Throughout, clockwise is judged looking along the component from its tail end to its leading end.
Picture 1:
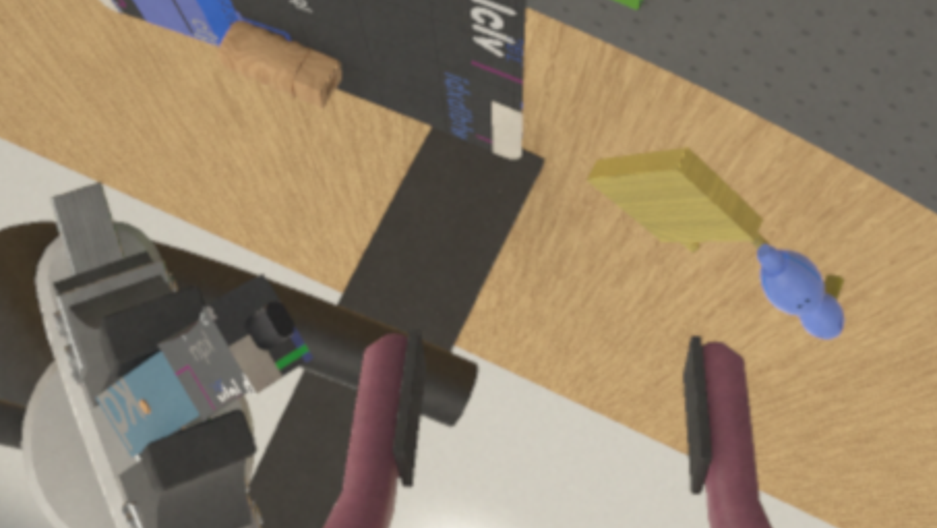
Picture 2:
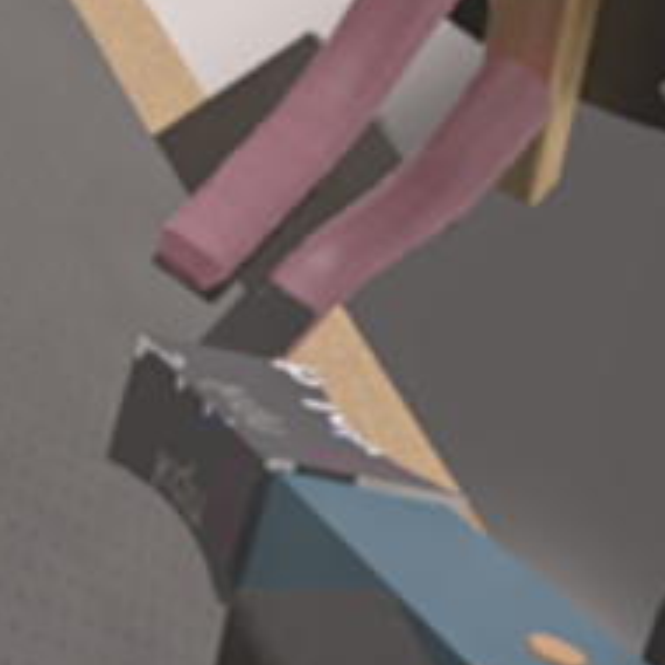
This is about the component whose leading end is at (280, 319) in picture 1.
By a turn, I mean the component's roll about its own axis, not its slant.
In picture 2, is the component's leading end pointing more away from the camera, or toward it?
away
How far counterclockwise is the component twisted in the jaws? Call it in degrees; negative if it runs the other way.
-12.2
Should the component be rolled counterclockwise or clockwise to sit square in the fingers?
counterclockwise
